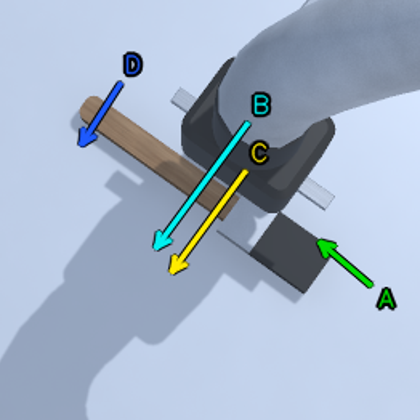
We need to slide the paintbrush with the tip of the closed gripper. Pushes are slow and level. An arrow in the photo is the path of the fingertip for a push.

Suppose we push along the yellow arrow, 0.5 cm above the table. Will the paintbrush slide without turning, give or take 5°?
No
